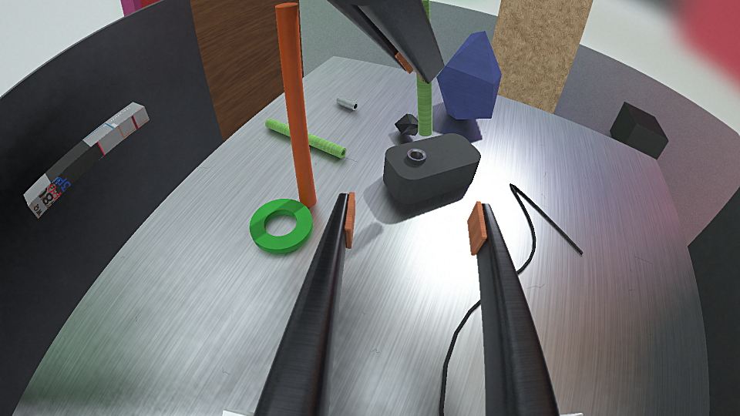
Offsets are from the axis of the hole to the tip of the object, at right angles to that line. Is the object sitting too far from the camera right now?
No
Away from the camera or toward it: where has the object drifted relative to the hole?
Toward it
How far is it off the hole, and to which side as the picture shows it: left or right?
3.2 mm to the right
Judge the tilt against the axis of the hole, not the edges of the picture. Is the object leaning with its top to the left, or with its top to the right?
Top to the left
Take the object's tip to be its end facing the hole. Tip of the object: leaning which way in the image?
Right
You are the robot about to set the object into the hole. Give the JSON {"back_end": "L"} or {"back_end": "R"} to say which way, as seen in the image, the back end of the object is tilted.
{"back_end": "L"}
